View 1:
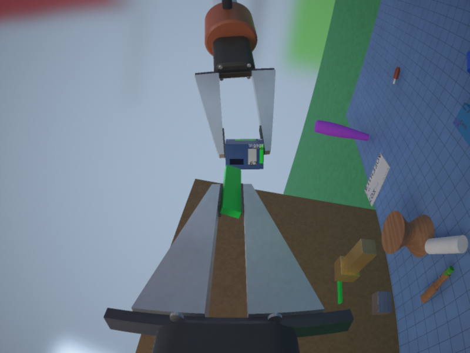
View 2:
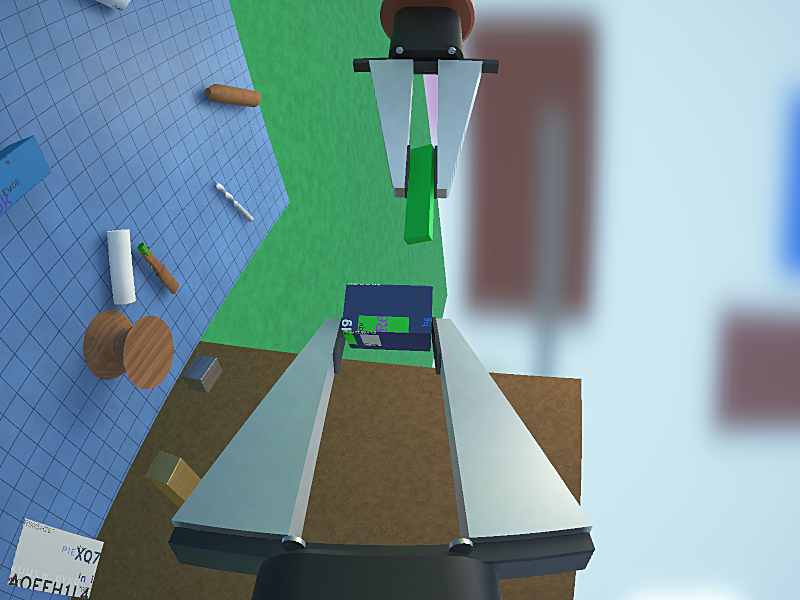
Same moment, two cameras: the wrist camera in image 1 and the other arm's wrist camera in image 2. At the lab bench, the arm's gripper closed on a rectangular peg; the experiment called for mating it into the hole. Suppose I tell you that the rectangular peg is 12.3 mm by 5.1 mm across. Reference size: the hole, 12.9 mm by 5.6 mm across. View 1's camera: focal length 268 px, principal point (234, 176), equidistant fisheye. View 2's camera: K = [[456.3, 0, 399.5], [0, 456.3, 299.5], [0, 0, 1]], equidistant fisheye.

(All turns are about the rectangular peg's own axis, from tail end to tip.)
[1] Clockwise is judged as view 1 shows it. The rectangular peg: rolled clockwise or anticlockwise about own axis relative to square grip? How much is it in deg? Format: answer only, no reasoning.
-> Clockwise, 20°
